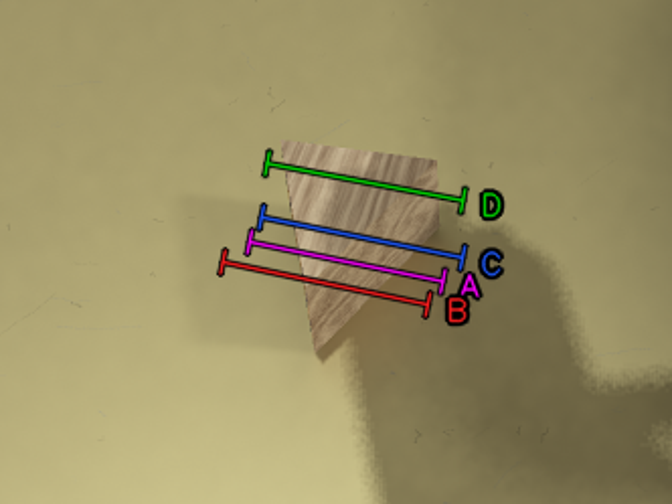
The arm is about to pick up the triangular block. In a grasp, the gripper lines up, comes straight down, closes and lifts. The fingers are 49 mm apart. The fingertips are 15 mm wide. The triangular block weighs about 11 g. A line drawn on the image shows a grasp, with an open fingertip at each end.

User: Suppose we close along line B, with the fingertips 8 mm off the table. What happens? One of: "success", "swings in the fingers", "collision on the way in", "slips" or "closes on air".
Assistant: success
